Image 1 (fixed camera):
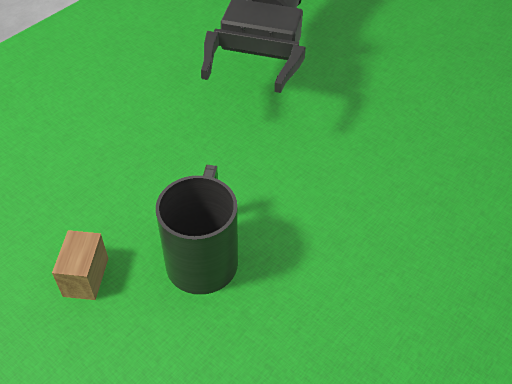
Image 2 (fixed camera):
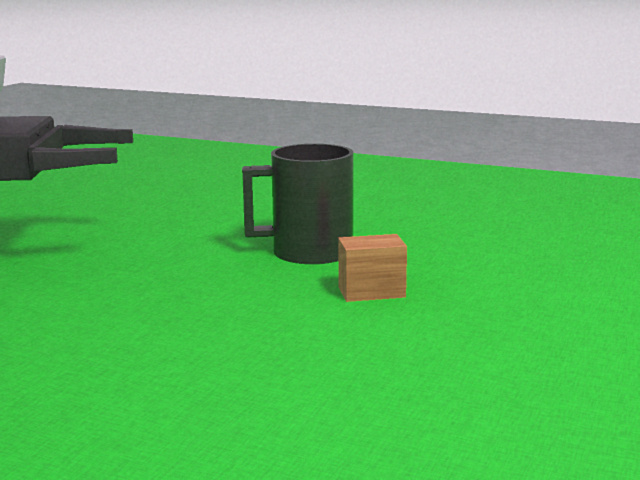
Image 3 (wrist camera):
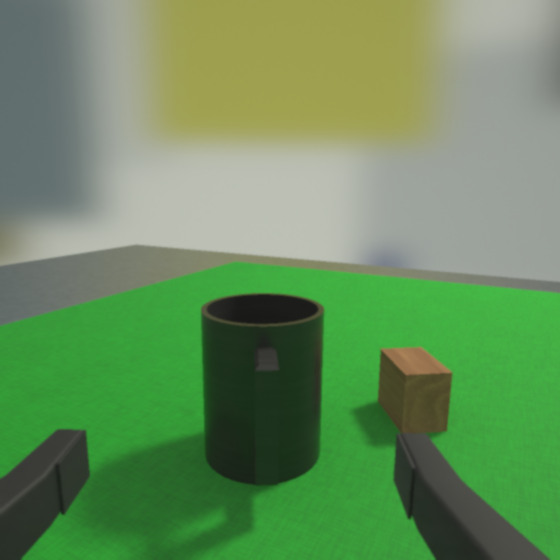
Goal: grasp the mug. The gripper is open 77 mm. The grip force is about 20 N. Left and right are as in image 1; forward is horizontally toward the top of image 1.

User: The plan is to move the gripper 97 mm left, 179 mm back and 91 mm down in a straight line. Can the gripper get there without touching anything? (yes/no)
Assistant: no
